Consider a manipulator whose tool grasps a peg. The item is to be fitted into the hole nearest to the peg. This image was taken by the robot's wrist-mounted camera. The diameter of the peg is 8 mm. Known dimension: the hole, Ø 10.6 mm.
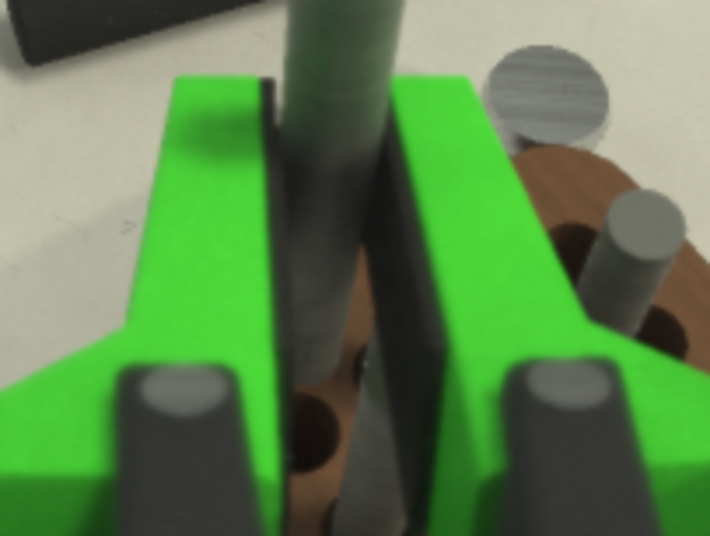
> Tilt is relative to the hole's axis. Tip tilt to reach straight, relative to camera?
2° toward the camera.
